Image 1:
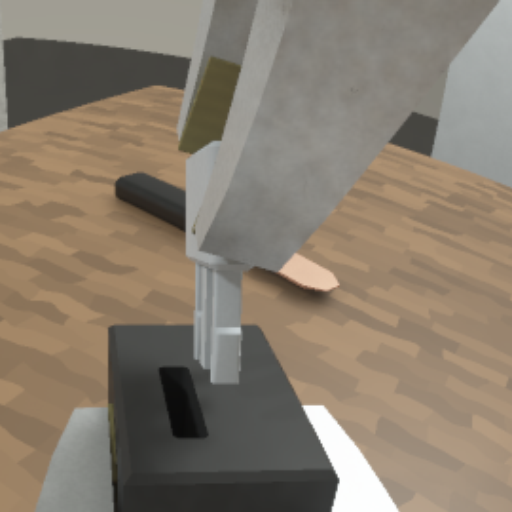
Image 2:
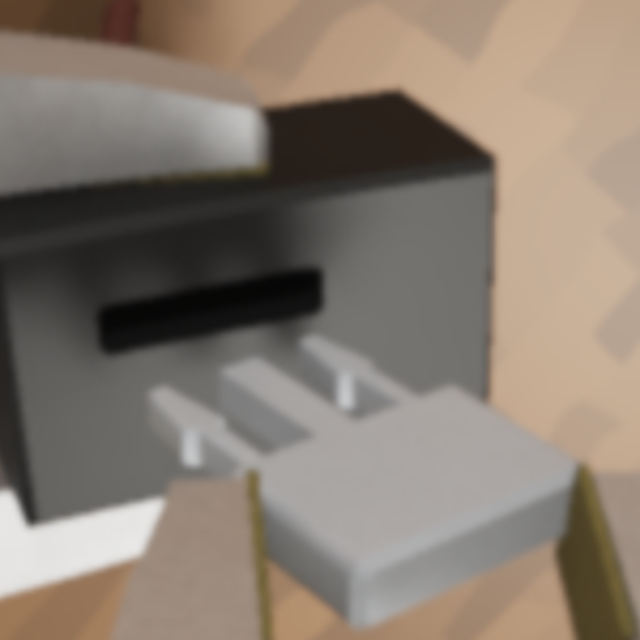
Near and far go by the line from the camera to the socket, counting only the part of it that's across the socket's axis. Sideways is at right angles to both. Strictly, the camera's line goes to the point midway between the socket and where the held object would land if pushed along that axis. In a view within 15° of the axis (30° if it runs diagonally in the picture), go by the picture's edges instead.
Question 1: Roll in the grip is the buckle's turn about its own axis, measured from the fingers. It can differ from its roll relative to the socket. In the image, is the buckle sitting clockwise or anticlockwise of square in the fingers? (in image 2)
anticlockwise
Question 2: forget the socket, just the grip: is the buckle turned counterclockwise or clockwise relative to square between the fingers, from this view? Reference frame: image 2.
counterclockwise
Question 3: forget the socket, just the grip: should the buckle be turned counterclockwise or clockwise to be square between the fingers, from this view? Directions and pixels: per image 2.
clockwise
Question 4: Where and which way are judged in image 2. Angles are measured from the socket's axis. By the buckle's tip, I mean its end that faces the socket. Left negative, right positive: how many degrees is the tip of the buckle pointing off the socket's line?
-14°
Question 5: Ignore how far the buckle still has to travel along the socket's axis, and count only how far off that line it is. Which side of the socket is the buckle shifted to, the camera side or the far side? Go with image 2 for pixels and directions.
The far side, 5 mm.
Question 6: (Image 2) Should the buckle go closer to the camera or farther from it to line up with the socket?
Closer
